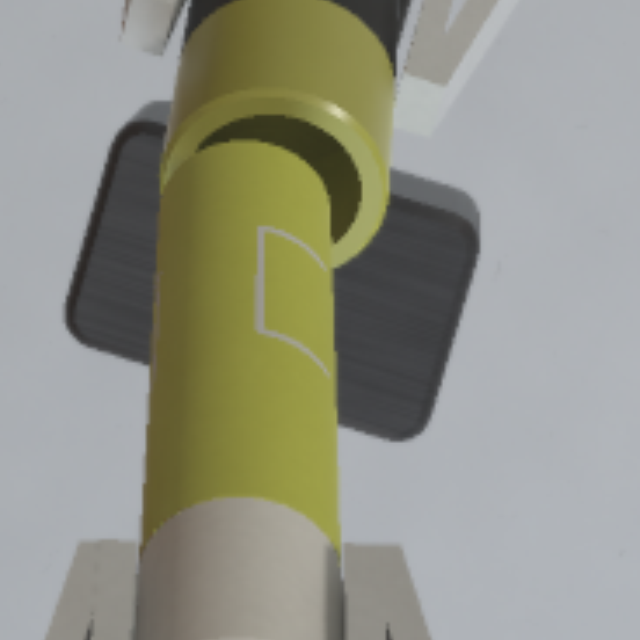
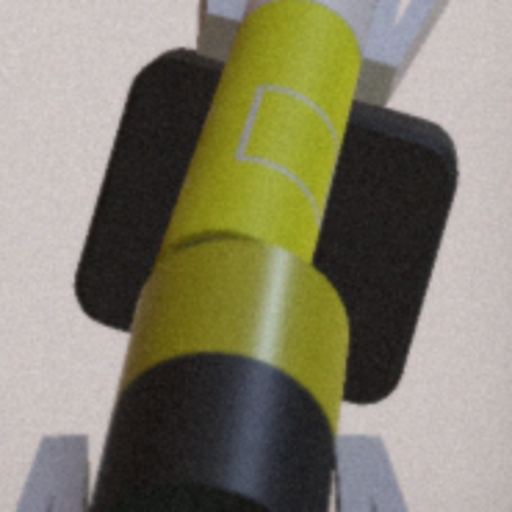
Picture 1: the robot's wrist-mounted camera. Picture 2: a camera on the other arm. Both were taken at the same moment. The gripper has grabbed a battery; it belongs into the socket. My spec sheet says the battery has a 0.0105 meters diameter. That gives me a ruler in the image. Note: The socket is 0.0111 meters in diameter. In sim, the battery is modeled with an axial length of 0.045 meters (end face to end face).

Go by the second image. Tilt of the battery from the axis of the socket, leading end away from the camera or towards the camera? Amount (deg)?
towards, 1 deg
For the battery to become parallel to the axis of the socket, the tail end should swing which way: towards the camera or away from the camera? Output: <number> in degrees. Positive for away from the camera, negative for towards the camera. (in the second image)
-1
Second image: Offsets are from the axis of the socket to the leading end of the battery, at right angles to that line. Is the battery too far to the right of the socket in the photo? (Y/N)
N
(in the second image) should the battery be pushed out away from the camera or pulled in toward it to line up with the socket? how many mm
pulled in toward the camera, 1 mm
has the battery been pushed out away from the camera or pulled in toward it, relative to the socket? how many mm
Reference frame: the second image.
pushed out away from the camera, 1 mm
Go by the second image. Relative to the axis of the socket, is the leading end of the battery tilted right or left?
left
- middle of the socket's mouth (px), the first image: [273, 189]
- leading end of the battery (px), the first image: [244, 209]
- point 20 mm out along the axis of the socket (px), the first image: [249, 388]
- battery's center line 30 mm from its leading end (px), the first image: [240, 534]
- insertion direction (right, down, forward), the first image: [0.09, -0.45, 0.89]
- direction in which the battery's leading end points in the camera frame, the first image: [0.02, -0.44, 0.90]
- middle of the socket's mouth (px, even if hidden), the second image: [242, 324]
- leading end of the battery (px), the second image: [224, 295]
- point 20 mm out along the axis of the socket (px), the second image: [271, 157]
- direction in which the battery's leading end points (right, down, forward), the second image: [-0.18, 0.40, -0.90]
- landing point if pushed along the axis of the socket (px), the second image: [217, 333]
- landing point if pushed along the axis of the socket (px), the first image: [249, 171]
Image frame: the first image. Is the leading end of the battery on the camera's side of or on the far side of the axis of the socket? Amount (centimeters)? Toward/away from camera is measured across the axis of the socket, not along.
camera's side, 0.1 cm
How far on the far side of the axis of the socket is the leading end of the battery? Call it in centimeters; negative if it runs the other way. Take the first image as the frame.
-0.1
